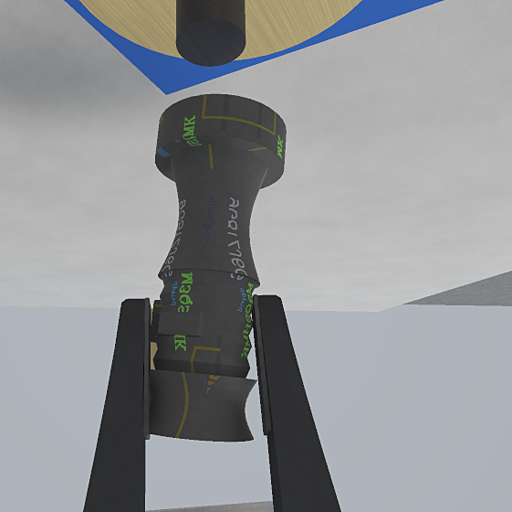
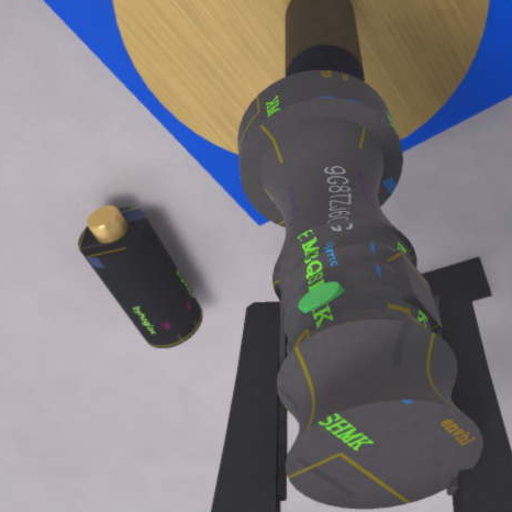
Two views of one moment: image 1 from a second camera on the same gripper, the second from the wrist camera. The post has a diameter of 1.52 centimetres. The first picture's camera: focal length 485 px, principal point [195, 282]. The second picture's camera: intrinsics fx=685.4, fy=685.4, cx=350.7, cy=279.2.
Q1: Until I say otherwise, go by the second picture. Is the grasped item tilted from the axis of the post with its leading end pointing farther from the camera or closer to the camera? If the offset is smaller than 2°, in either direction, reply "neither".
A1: neither

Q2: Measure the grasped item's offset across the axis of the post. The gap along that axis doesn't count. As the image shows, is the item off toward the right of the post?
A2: No

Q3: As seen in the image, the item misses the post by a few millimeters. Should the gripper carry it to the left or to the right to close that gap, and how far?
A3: To the right, 2.3 mm

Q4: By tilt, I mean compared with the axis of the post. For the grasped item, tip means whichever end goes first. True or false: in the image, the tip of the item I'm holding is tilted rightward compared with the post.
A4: False

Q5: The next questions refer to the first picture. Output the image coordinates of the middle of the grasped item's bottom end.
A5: [222, 130]

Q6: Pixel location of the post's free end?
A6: [210, 44]

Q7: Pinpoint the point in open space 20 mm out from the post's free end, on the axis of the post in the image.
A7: [211, 128]

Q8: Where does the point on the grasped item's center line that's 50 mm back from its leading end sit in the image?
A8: [200, 371]

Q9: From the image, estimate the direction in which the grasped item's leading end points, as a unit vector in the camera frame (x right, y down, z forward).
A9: [0.09, -0.98, 0.20]

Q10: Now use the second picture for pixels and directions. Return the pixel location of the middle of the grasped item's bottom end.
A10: [316, 140]

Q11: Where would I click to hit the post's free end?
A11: [325, 81]

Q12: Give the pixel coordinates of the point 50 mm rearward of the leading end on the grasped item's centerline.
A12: [368, 377]

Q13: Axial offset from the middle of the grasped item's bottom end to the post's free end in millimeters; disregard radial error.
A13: 20.0 mm

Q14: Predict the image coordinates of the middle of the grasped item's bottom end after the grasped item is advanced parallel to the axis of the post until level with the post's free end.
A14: [312, 79]

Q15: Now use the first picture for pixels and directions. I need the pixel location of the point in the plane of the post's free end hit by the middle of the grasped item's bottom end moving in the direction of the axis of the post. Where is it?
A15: [221, 46]
